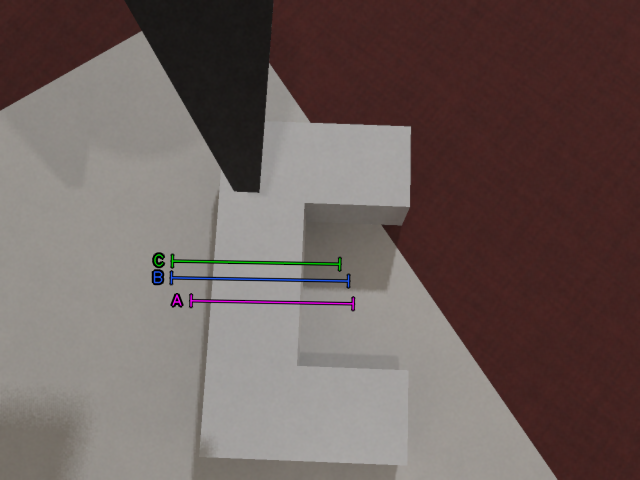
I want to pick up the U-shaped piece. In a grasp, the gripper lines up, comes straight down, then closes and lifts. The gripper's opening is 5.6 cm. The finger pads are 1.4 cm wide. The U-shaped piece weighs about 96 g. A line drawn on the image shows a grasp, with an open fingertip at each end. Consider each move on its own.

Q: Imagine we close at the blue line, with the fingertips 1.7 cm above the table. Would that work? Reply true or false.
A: true

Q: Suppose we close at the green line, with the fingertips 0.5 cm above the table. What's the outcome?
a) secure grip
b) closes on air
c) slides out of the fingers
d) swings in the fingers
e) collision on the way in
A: a
